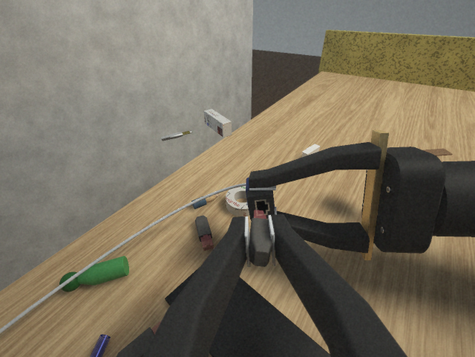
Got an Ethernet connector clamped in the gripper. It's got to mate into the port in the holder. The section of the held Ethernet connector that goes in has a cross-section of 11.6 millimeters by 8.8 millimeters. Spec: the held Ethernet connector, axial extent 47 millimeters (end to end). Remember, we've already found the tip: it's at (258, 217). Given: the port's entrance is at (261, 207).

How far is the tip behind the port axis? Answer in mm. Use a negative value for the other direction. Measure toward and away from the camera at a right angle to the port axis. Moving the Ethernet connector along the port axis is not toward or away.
-3.9
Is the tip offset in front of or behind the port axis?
In front
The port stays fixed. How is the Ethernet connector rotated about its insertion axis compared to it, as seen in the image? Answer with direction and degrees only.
clockwise 14 degrees
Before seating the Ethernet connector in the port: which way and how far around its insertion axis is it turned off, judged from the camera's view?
clockwise 14°
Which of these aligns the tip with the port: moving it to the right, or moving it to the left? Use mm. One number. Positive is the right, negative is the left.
3.1
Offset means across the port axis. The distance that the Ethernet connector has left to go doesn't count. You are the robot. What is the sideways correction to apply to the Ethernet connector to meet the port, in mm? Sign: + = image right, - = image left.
+3.1 mm
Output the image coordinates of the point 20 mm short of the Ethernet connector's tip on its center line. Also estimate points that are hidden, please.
(259, 231)
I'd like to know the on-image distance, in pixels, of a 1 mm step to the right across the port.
1.2
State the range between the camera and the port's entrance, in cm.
19.7 cm
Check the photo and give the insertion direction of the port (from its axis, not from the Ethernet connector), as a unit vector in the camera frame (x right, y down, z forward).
[0.05, -0.32, 0.94]
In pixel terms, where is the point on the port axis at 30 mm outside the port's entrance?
(263, 226)
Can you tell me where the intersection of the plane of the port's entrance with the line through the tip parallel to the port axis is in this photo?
(257, 203)
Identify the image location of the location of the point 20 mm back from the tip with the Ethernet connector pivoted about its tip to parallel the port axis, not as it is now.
(259, 231)
